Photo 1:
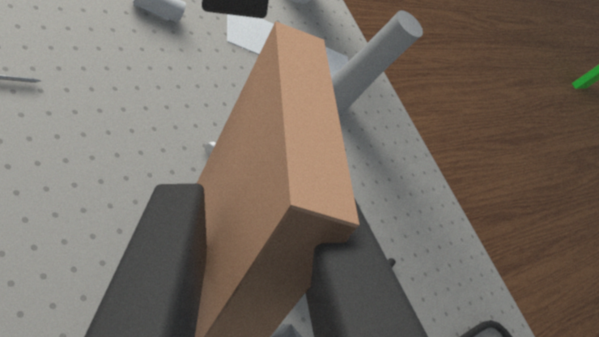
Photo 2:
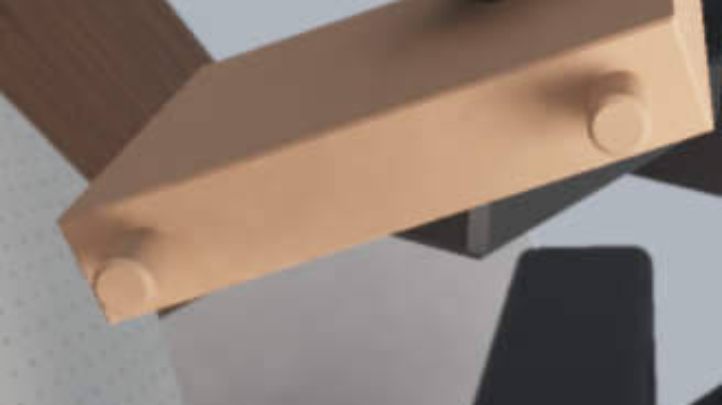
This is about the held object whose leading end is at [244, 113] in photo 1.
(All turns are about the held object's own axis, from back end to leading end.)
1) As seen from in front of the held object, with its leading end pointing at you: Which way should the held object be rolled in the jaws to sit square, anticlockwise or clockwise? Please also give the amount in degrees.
23.8 degrees clockwise
